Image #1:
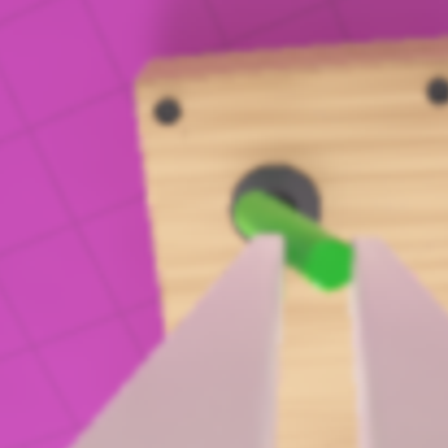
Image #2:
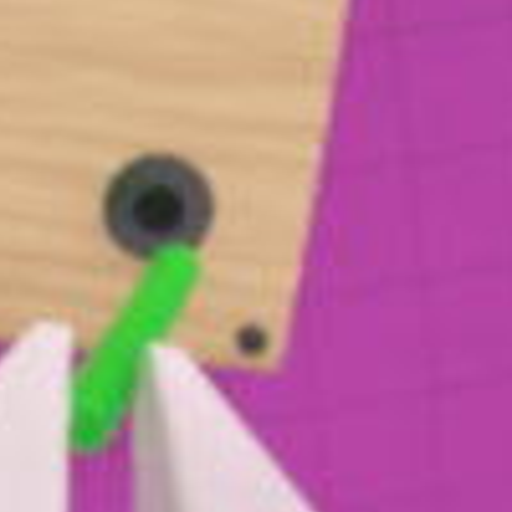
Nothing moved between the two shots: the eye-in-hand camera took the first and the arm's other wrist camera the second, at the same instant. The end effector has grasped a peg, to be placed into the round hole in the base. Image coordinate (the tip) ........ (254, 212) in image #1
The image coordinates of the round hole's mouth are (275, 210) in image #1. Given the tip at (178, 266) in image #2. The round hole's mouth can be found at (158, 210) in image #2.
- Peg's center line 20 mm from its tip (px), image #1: (287, 235)
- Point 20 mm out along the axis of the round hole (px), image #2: (165, 257)
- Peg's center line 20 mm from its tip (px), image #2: (136, 335)
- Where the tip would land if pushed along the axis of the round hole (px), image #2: (173, 238)
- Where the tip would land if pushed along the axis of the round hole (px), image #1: (257, 189)

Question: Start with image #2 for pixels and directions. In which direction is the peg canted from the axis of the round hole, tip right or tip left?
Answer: Right

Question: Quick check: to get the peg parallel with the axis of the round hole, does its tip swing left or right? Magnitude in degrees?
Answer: Left, 19 degrees

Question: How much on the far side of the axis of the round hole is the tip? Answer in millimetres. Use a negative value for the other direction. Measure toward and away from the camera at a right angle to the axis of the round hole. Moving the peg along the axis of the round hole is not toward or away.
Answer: 5

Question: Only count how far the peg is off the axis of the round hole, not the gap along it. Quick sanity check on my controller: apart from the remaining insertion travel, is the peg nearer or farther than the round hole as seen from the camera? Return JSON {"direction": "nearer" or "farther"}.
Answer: {"direction": "farther"}

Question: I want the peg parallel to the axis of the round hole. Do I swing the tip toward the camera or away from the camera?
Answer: Away
